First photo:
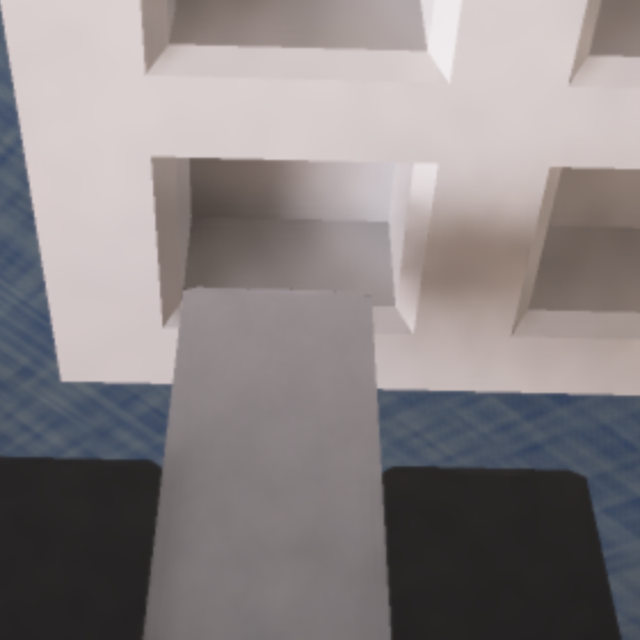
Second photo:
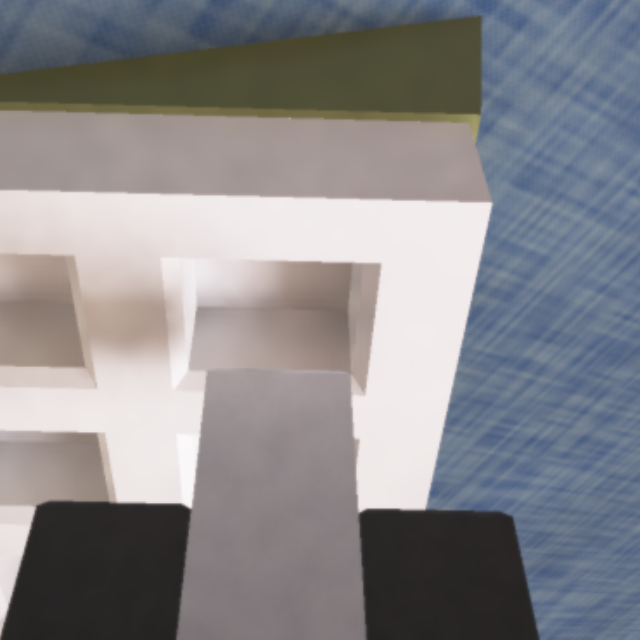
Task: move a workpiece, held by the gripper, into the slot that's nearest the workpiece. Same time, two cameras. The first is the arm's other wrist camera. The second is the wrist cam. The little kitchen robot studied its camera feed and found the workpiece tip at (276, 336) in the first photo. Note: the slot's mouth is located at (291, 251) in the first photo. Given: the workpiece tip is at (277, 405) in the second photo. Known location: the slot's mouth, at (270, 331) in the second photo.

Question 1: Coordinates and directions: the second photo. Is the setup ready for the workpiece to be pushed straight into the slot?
Yes. It's lined up and straight, so push it straight in.
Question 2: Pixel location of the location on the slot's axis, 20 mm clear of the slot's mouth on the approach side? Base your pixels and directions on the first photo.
(287, 504)
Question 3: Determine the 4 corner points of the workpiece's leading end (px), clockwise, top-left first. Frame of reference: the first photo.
(197, 287), (357, 291), (348, 382), (201, 378)
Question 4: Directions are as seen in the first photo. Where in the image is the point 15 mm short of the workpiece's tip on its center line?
(269, 551)
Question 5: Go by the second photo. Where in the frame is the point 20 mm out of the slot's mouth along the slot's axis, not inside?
(262, 523)
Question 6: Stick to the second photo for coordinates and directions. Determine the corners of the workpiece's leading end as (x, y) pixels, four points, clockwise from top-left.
(217, 367), (339, 370), (333, 440), (220, 437)
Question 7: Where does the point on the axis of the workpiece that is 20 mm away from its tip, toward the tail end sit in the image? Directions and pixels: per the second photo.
(271, 637)
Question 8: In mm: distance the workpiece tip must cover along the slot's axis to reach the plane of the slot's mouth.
8.3 mm
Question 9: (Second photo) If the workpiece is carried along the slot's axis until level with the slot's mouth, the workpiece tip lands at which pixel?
(279, 336)
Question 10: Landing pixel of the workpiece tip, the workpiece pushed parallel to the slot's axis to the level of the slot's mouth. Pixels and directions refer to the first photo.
(278, 245)
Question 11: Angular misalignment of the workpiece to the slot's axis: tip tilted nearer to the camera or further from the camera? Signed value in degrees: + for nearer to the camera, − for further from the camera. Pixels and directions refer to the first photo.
-0.1
